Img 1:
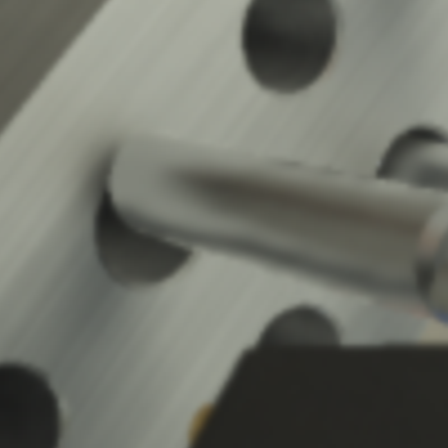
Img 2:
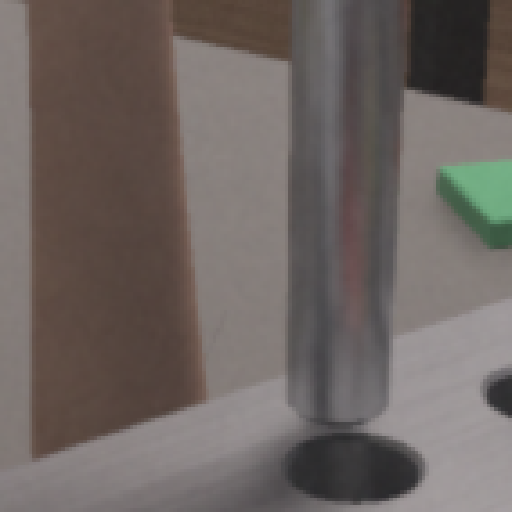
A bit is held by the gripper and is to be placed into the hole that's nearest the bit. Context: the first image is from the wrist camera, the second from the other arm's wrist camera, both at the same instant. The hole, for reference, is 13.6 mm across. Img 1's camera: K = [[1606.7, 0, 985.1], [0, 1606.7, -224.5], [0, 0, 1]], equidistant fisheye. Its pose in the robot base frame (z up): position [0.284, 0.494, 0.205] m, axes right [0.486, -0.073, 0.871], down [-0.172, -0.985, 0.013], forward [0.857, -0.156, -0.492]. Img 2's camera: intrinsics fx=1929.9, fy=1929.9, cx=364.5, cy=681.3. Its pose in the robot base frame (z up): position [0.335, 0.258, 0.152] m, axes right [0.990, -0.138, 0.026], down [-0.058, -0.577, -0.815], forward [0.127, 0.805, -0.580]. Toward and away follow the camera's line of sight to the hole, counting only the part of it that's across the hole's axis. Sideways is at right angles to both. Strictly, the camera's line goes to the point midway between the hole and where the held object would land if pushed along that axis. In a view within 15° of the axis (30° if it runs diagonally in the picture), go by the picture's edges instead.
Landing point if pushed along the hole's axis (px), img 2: [337, 438]
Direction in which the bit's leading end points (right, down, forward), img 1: [-0.87, 0.04, 0.49]
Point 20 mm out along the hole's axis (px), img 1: [257, 268]
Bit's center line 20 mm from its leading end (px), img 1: [255, 210]
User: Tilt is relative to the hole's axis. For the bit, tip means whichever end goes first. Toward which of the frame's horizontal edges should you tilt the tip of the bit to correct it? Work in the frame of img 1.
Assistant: Toward the top edge
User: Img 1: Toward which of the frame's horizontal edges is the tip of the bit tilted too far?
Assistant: Toward the bottom edge
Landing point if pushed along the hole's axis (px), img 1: [132, 174]
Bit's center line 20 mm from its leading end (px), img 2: [343, 222]
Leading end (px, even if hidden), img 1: [148, 181]
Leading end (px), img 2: [337, 409]
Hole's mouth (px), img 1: [152, 225]
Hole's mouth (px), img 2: [354, 467]
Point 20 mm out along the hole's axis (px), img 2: [359, 284]
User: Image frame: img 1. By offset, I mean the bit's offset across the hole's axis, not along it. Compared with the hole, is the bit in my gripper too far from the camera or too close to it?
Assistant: It's too close to the camera.
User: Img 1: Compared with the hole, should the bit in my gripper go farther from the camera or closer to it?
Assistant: It should go farther from the camera.
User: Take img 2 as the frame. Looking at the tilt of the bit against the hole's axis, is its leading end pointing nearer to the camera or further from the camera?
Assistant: Nearer
